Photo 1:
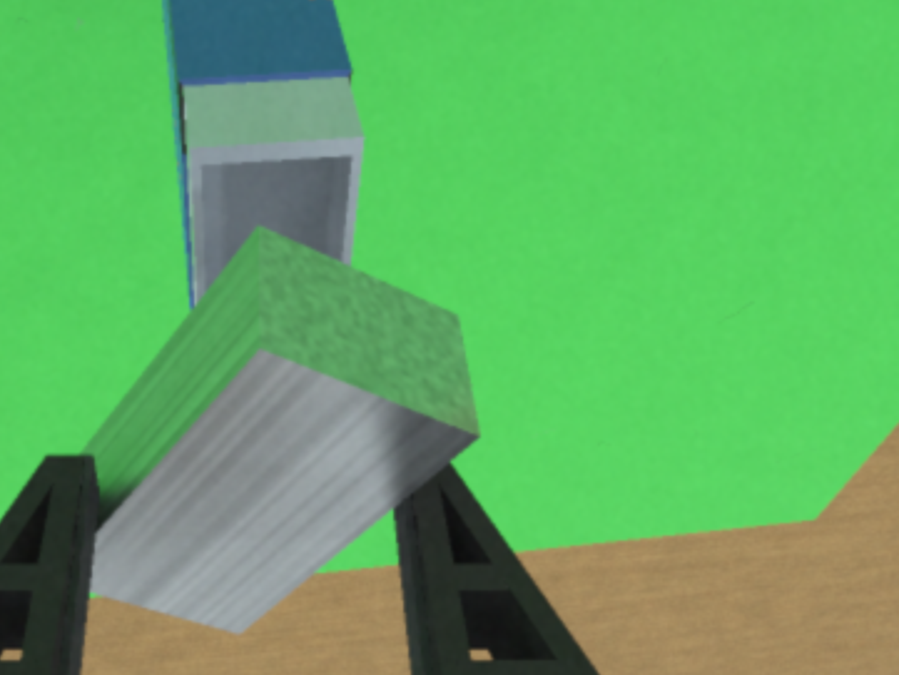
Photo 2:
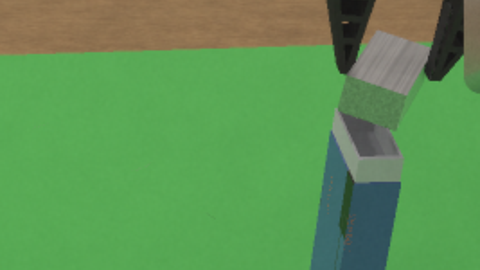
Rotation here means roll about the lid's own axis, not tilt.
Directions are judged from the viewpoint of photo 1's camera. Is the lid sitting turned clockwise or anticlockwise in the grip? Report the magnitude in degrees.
clockwise, 30°

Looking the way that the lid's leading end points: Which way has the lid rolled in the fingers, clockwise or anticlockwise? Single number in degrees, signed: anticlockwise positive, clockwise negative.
-30

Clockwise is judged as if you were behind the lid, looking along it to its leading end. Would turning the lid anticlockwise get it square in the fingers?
yes
